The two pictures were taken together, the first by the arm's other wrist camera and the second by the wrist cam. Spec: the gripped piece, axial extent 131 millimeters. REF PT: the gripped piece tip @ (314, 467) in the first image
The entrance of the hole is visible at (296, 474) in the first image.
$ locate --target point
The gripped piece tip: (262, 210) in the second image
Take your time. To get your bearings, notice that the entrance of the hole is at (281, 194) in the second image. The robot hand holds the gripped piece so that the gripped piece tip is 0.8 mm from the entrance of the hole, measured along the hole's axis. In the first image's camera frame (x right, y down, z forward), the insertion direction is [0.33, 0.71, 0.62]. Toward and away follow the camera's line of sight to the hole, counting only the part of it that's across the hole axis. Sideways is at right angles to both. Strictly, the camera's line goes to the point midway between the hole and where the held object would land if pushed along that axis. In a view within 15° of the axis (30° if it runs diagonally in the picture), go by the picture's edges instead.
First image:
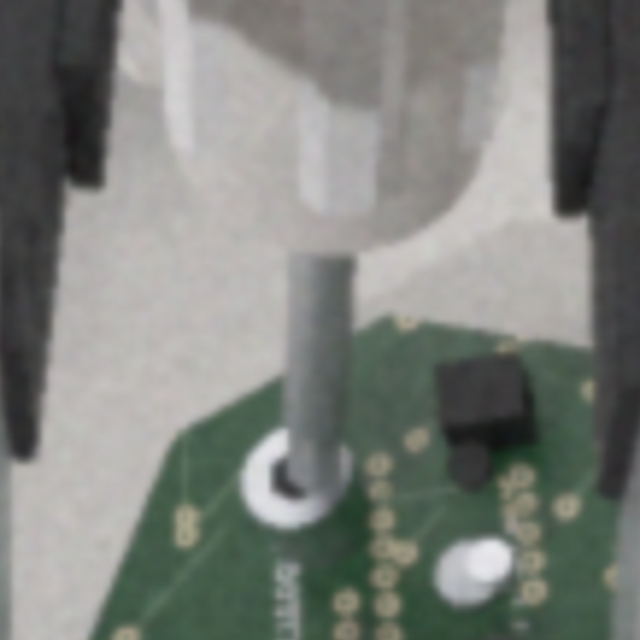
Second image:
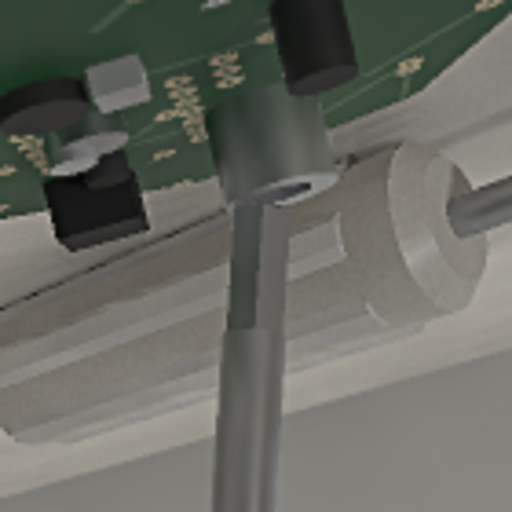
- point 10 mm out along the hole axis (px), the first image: (259, 408)
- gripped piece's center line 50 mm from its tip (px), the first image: (326, 147)
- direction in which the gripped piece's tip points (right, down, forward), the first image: [0.03, 0.66, 0.75]
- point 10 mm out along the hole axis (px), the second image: (312, 318)
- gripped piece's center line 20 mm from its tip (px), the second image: (245, 462)
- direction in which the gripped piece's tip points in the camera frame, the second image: [0.07, -1.00, 0.03]
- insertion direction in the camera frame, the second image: [-0.25, -0.97, -0.06]
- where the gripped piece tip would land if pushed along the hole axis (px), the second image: (260, 199)
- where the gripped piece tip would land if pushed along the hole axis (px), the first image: (317, 472)

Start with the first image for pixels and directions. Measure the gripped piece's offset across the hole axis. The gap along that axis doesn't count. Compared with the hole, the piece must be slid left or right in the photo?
Left

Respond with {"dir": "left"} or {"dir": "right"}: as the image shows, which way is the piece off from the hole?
{"dir": "right"}

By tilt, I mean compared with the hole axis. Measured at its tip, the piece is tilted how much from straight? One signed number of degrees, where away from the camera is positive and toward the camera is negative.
+14°

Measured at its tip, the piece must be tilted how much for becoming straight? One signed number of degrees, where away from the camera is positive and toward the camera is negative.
-14°

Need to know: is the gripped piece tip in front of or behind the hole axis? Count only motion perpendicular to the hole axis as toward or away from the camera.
in front

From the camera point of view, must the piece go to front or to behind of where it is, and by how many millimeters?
To behind, 0.9 mm

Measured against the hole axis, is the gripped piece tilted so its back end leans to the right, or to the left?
right

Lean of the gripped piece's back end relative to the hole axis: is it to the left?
no
